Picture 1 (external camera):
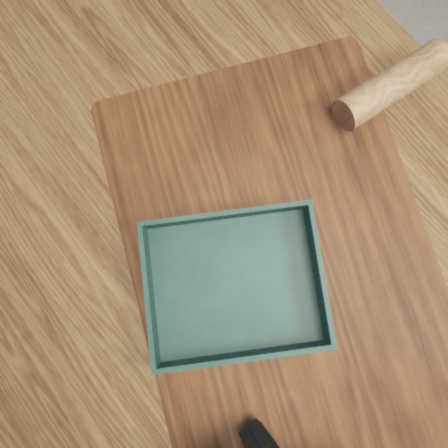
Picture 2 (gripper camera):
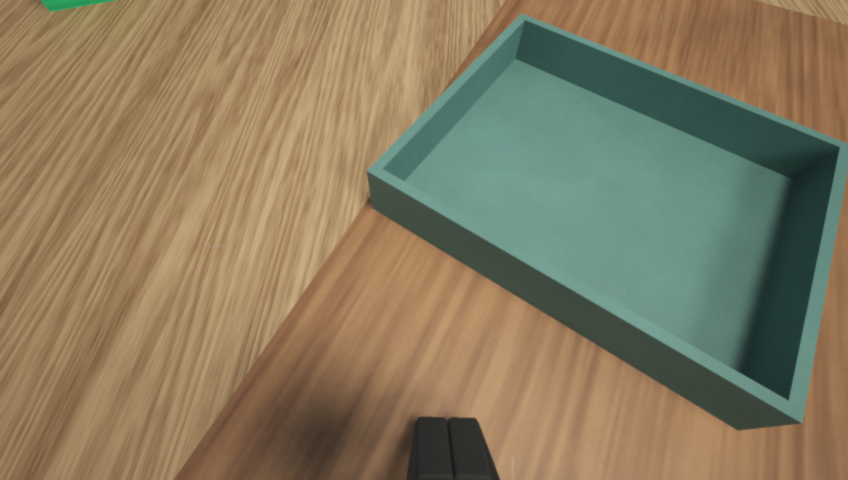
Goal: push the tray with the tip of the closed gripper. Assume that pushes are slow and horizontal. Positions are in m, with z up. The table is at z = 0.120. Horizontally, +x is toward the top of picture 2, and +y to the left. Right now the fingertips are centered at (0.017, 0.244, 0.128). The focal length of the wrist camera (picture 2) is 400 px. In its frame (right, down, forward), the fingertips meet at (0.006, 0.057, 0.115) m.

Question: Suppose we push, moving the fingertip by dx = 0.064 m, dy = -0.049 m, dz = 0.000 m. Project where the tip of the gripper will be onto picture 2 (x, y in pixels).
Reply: (574, 246)

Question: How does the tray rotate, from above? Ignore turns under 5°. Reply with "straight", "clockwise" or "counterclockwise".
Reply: straight
